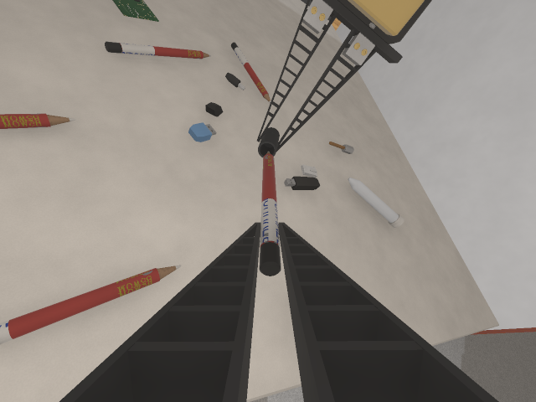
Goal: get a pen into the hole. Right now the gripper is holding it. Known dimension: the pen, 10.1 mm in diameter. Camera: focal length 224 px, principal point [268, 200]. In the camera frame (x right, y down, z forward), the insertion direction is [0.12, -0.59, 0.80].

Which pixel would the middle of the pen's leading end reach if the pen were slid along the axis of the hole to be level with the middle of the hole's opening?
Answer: [268, 151]
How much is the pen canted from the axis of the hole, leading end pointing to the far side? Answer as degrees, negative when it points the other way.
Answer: 4
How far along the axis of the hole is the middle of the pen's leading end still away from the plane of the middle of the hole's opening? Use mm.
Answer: 0 mm
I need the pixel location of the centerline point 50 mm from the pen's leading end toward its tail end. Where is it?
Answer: [268, 175]
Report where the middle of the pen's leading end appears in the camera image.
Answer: [268, 151]
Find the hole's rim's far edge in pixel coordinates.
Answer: [265, 156]
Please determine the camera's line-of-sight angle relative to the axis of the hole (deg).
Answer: 25°
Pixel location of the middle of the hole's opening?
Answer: [267, 150]
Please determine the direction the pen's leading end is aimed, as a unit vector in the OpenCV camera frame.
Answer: [0.00, -0.57, 0.82]
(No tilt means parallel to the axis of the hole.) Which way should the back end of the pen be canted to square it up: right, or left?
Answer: It should be canted left.
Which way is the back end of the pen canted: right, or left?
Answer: It's canted right.
